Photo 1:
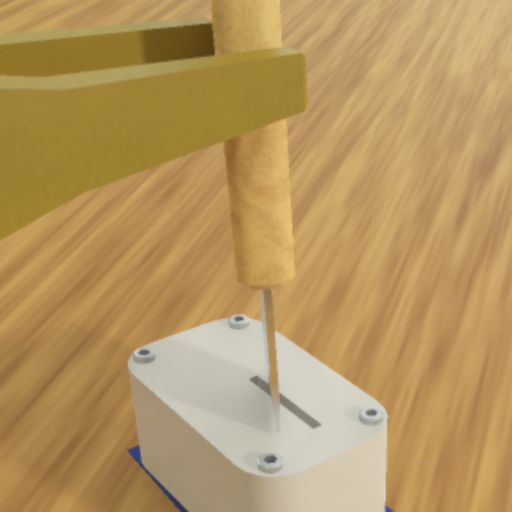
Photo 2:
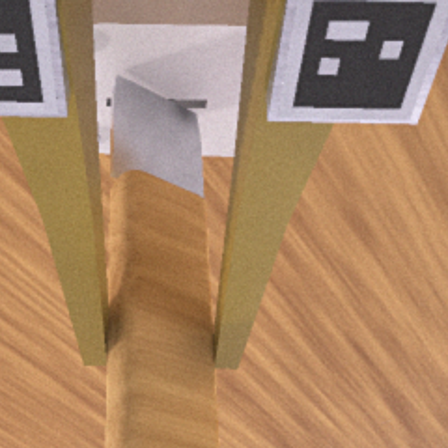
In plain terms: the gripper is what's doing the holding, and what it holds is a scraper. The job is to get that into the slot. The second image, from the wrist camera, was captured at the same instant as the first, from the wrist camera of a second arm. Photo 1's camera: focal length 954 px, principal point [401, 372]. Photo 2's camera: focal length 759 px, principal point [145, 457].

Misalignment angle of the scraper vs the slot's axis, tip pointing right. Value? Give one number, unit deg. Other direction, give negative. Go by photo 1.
1
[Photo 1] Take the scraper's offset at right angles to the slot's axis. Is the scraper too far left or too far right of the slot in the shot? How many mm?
Left, 2.3 mm
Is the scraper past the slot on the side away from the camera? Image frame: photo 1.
No
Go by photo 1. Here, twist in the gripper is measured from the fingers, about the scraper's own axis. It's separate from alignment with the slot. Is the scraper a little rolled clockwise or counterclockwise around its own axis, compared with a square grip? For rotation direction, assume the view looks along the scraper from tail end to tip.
Clockwise
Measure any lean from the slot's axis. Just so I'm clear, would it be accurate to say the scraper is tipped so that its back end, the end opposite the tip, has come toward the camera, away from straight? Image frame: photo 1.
No
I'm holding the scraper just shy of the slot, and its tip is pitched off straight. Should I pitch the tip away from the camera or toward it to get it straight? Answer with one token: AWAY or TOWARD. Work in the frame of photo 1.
AWAY
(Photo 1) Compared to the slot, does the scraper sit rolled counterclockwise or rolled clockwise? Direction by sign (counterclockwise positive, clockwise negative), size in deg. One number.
-30
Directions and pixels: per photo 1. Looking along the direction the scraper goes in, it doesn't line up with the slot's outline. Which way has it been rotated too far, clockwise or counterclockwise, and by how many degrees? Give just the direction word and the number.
clockwise 30
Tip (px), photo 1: [273, 403]
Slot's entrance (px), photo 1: [284, 401]
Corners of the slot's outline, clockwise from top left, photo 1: [248, 379], [257, 375], [322, 424], [313, 429]
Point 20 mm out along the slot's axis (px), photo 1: [280, 323]
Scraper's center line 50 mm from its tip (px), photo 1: [257, 188]
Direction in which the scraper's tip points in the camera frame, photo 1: [-0.01, 0.86, 0.51]
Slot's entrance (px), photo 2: [156, 103]
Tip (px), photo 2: [156, 95]
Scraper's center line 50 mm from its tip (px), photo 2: [159, 253]
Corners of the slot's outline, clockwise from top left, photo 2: [106, 98], [207, 100], [206, 108], [106, 106]
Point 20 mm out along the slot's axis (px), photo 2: [154, 161]
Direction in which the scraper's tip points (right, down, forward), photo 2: [-0.01, -0.90, 0.43]
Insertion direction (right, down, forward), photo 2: [0.03, -0.90, 0.43]
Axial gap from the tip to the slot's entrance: 0.5 mm
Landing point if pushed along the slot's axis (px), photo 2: [156, 93]
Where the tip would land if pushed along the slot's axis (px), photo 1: [273, 405]
